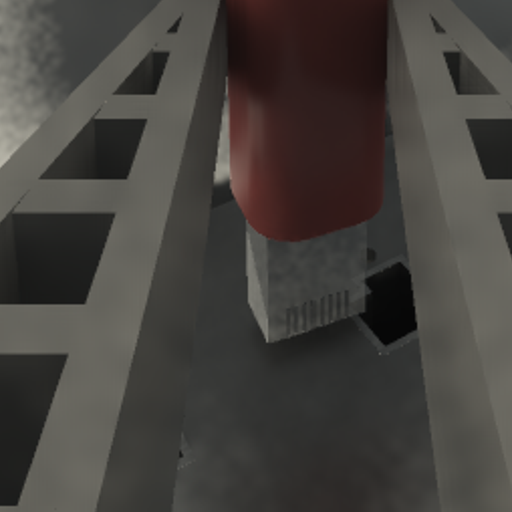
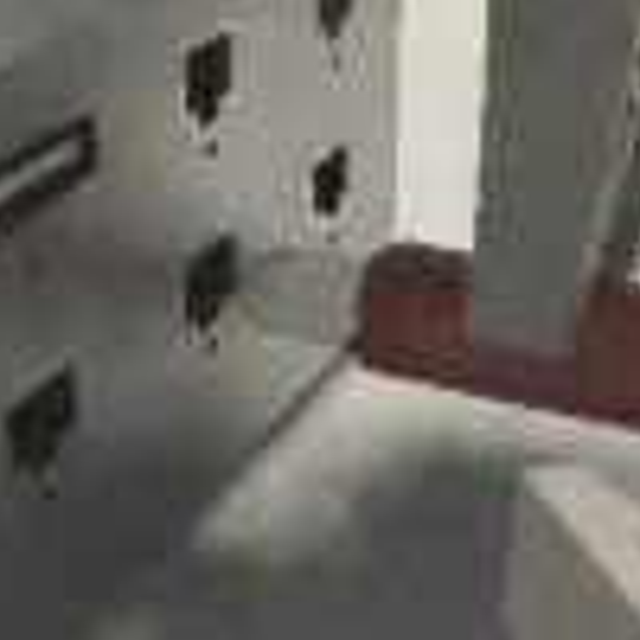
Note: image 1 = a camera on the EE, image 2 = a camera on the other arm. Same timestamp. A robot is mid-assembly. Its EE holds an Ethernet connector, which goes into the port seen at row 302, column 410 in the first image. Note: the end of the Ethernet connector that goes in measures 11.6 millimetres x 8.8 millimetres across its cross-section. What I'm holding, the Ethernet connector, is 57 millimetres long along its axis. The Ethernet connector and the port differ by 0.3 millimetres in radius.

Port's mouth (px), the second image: (210, 278)
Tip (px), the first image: (306, 308)
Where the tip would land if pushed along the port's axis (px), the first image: (306, 319)
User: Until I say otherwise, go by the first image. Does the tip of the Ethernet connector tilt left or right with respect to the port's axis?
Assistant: Left
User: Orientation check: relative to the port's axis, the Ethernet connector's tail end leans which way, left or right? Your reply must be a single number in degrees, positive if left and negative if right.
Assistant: -2
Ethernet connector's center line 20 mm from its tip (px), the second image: (419, 312)
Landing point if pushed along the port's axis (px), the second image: (252, 278)
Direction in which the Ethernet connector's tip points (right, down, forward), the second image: [-0.82, -0.16, 0.54]
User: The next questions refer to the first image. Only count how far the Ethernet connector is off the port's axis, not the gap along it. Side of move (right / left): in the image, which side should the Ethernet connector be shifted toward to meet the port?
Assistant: Right
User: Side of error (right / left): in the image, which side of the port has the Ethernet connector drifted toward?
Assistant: Left
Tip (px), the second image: (263, 280)
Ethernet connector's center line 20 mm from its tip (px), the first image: (306, 154)
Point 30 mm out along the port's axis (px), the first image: (407, 71)
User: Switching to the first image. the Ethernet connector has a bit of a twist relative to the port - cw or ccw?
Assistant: cw
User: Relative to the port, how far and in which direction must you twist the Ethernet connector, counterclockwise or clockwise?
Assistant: Twist it 8° counterclockwise.
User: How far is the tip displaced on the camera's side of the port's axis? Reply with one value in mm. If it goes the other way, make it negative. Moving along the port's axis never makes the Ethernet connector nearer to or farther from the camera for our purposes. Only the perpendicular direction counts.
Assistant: 2.3
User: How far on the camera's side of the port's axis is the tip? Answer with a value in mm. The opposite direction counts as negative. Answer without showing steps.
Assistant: 2.3
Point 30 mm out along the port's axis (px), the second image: (464, 328)
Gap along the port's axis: 1.5 mm
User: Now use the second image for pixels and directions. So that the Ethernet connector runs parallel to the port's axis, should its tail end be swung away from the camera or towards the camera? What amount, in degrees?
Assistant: 2° away
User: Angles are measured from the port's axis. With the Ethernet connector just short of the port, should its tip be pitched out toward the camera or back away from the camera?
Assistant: Out toward the camera
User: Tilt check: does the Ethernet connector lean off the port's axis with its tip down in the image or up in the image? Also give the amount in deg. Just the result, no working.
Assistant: 1° up
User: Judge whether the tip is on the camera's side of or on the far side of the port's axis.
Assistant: Far side
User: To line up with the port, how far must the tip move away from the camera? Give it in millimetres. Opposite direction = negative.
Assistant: -12.0
